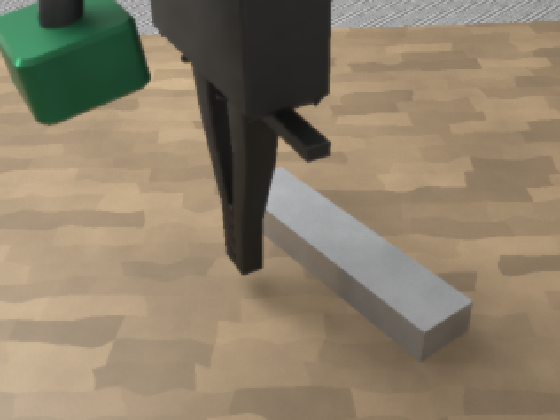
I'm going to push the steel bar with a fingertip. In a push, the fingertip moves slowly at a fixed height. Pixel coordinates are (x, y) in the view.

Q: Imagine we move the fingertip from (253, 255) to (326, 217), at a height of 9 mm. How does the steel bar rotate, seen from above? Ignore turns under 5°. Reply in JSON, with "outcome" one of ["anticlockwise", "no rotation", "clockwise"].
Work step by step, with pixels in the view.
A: In the view, it goes mostly right.
The center of mass is at (342, 252).
The push's line passes above the center of mass.
Pushing right, above the center of mass, turns it clockwise.
Answer: {"outcome": "clockwise"}
